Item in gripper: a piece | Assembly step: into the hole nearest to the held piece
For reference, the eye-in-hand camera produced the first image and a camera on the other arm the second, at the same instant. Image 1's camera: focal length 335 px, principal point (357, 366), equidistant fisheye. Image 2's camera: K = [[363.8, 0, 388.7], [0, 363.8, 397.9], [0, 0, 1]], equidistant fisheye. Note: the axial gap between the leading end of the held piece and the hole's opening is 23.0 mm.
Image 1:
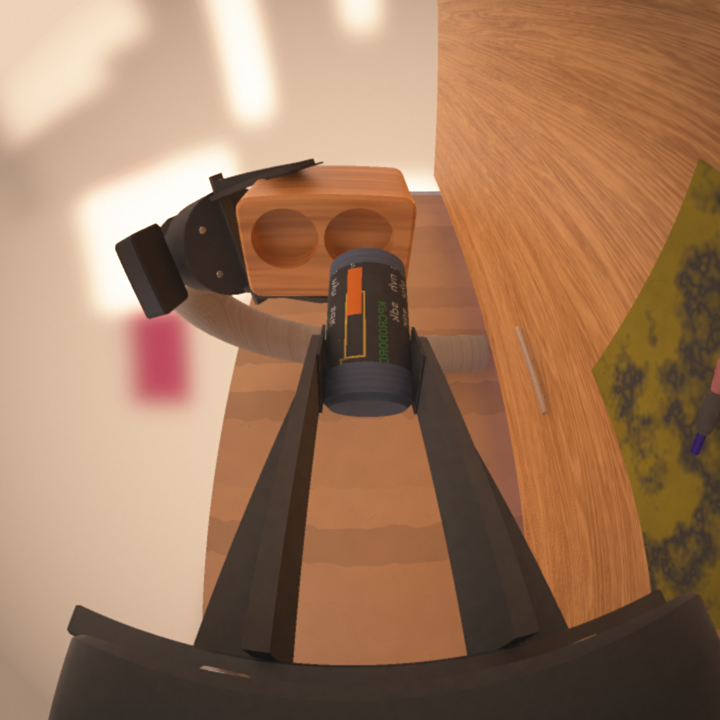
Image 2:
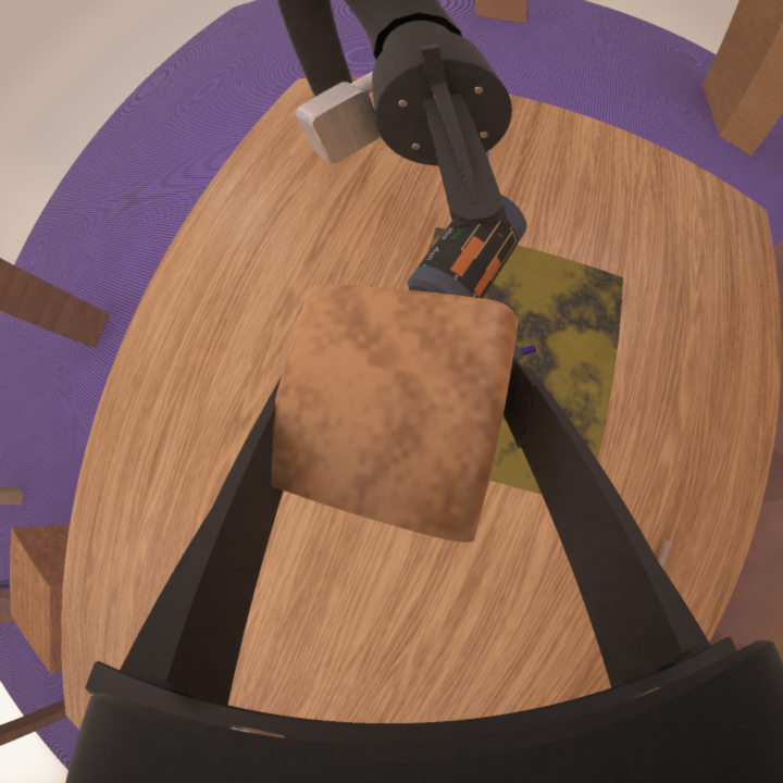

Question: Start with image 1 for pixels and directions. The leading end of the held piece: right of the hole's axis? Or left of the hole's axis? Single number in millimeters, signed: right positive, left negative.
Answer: 3.3
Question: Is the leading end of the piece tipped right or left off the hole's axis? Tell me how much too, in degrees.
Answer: 0.5° right
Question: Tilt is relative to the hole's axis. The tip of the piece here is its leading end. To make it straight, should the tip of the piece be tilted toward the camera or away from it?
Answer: The tip should be tilted 21.3° away from the camera.
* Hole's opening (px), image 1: (359, 240)
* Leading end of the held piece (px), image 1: (367, 267)
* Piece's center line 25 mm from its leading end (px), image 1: (367, 324)
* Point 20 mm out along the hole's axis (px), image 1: (358, 263)
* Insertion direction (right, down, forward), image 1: [0.01, -0.75, 0.66]
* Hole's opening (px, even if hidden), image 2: (420, 356)
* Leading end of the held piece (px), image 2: (434, 305)
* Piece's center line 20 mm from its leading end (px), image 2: (460, 268)
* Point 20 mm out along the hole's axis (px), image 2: (431, 308)
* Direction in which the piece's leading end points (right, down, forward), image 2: [-0.56, 0.83, -0.03]
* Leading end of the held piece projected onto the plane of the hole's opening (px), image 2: (422, 359)
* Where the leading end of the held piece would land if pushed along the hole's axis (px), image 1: (366, 240)
